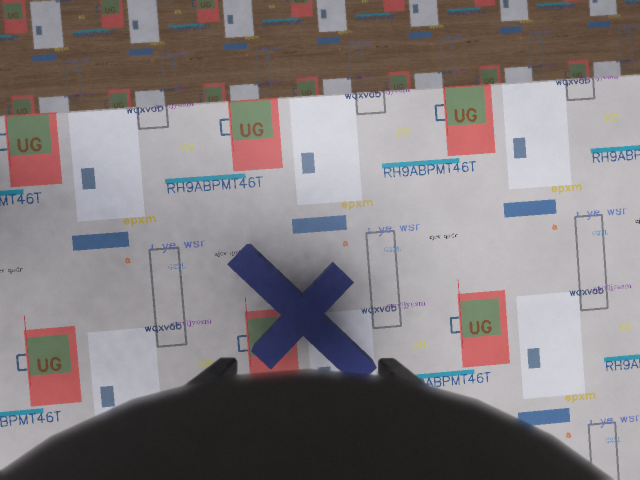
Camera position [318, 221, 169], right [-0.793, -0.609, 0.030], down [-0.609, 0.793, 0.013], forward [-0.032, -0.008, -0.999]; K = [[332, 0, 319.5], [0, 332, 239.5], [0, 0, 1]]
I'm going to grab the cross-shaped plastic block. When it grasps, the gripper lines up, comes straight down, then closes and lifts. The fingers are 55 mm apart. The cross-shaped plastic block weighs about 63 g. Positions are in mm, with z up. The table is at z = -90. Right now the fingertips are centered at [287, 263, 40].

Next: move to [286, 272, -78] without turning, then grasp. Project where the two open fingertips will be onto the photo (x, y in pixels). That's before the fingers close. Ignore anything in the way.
[265, 314] and [338, 315]

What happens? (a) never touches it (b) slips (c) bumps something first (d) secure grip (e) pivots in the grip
d

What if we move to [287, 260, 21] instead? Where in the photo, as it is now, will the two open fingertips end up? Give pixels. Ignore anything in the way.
[249, 346] and [372, 347]

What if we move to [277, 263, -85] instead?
[283, 310] and [354, 311]

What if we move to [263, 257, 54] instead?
[292, 410] and [448, 409]

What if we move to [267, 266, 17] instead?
[277, 379] and [396, 379]

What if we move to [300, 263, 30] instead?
[216, 339] and [348, 340]

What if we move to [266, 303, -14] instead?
[244, 409] and [343, 408]

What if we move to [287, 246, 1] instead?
[274, 310] and [382, 311]
